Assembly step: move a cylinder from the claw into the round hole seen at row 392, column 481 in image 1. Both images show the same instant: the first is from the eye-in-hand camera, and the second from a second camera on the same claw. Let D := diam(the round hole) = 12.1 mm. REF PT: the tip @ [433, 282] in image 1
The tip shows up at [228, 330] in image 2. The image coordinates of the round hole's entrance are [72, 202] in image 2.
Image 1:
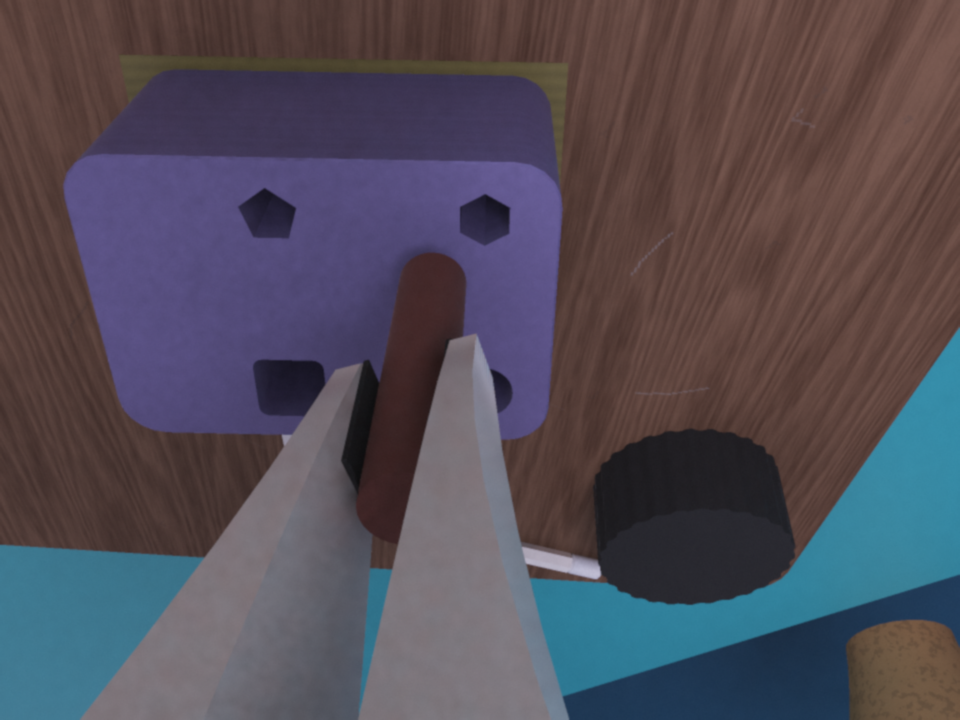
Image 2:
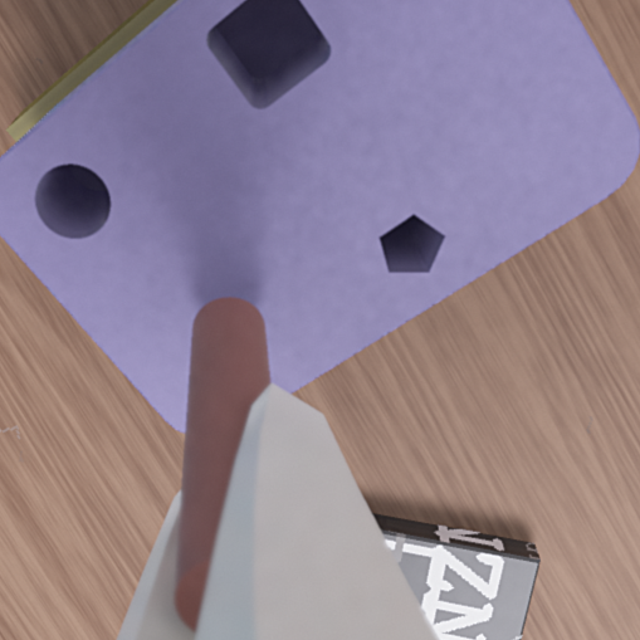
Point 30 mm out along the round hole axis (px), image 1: [478, 500]
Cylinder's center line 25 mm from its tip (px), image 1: [422, 361]
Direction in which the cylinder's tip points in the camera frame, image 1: [0.02, -0.54, 0.84]
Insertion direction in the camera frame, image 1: [0.02, -0.58, 0.81]
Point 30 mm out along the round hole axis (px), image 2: [28, 270]
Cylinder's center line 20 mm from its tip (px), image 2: [229, 398]
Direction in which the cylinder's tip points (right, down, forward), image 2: [0.06, -0.48, 0.87]
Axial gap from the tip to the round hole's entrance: 7.7 mm
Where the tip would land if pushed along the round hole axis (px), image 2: [229, 310]
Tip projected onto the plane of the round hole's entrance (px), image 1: [435, 260]
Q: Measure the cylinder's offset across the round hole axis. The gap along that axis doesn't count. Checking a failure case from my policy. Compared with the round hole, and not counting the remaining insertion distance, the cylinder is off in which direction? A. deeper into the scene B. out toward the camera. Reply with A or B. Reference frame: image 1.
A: B
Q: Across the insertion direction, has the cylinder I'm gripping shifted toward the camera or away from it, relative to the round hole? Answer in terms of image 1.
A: It has shifted toward the camera.
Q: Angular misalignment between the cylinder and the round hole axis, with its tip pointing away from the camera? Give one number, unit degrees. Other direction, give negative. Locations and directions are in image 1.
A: 3
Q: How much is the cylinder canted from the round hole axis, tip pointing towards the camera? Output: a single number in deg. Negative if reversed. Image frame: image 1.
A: -3
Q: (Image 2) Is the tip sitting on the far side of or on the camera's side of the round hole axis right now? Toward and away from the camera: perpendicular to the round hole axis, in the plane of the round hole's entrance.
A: Far side
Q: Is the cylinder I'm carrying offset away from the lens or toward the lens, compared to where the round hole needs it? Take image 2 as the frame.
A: It's offset away from the lens.
